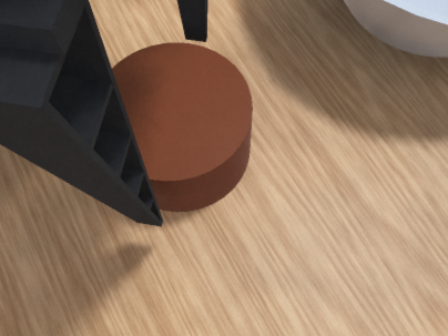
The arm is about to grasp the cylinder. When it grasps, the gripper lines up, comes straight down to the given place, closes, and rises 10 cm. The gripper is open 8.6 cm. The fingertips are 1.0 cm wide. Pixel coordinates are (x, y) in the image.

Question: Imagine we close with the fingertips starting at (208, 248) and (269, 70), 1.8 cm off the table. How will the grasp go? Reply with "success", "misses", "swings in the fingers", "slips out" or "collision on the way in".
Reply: slips out
